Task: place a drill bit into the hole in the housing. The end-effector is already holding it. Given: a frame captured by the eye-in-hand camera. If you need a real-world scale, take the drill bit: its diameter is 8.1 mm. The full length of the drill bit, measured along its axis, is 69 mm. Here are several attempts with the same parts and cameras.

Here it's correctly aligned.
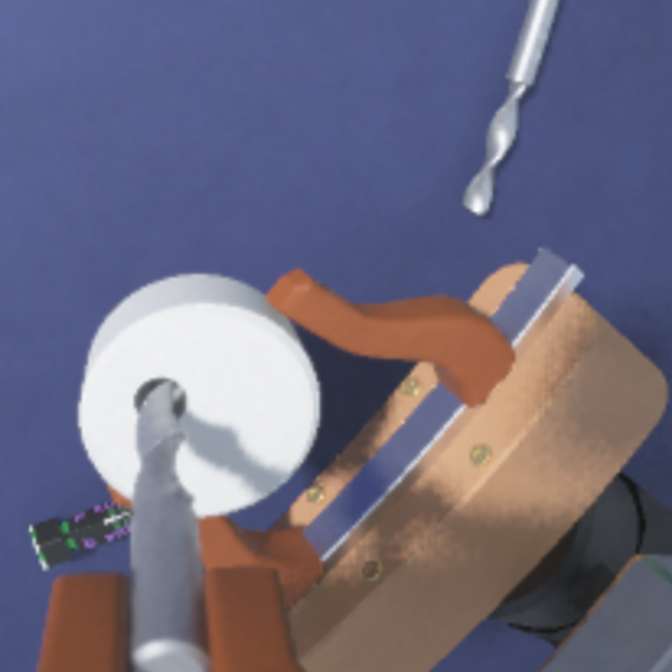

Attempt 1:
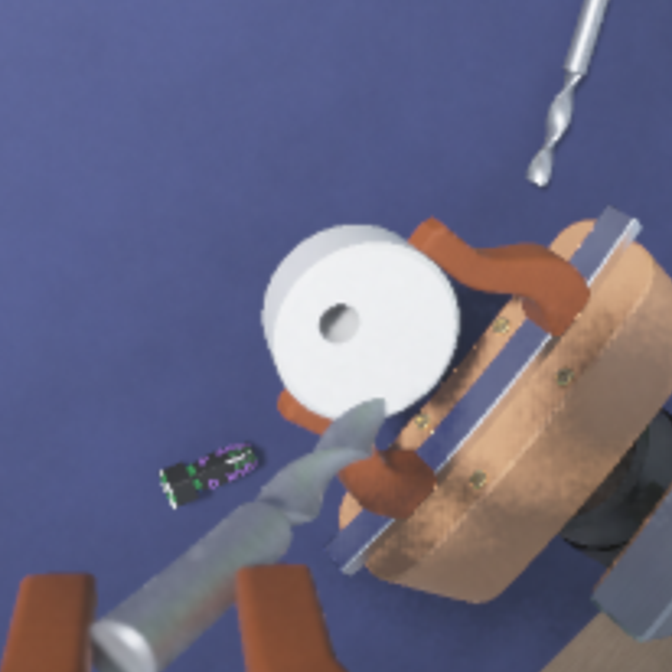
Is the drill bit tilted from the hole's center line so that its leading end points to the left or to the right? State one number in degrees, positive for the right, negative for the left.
+33
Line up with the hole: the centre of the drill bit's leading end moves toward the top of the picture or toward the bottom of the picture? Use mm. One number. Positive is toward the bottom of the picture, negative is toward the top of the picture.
-0.5
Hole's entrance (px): (339, 324)
